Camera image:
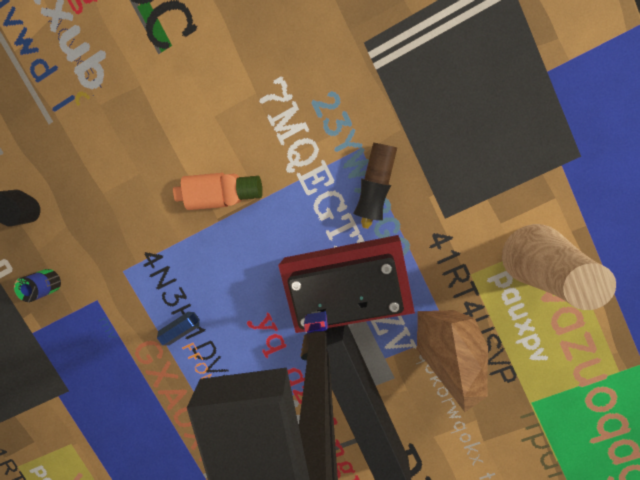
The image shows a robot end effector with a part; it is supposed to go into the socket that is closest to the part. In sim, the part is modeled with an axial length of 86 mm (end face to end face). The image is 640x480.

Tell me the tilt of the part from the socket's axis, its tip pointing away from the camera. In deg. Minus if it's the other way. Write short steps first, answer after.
If it were straight, the part would be seen about 23° from end-on
It's seen about 11° from end-on
Its tail end leans 23 - 11 = 12° toward the camera, so its tip points away from the camera
Answer: +12

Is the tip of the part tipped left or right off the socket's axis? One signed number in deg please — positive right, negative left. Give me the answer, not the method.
-3

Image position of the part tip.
(316, 313)

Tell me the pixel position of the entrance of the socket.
(321, 312)

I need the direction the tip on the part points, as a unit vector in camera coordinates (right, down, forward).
[0.00, 0.00, 1.00]

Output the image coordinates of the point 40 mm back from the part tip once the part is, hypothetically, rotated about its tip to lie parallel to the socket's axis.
(306, 344)

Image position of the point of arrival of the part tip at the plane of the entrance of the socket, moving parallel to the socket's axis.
(316, 313)

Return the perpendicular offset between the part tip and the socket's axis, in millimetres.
3.3 mm
